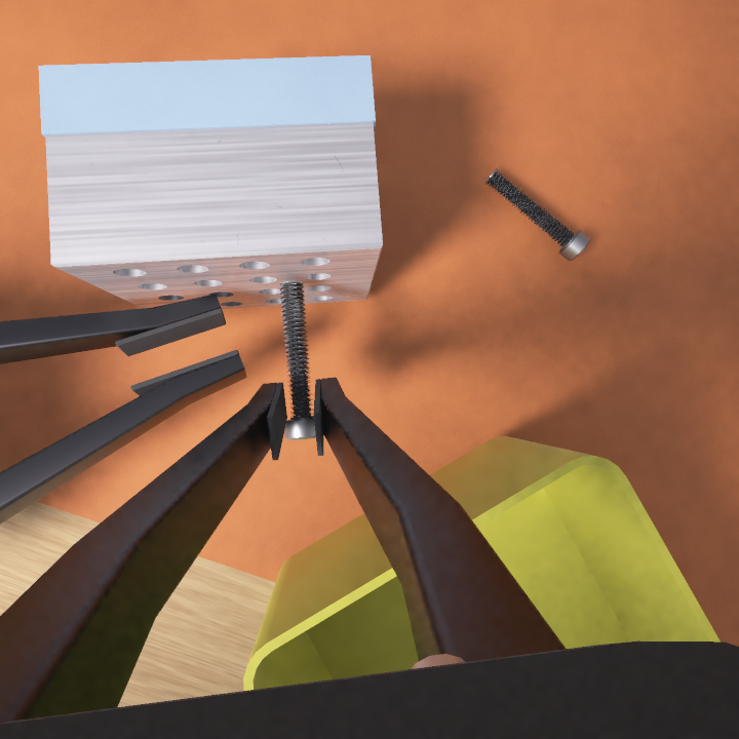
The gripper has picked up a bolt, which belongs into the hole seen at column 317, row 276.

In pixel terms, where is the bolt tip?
(291, 283)
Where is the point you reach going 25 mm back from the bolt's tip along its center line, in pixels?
(297, 359)
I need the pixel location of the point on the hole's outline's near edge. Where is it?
(317, 273)
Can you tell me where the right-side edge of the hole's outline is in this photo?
(330, 276)
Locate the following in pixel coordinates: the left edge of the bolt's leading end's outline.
(279, 283)
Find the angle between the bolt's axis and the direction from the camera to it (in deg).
77
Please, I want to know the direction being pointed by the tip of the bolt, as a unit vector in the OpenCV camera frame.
[-0.09, -0.99, 0.05]
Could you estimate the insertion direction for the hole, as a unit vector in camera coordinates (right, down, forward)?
[-0.08, -1.00, 0.05]
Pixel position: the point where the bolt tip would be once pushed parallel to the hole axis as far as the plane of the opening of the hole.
(290, 278)
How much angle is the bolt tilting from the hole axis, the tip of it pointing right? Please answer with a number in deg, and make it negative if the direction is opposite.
-1
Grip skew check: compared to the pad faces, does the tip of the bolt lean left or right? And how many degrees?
0°
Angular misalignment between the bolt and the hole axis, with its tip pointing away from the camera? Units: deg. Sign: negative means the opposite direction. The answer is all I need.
0
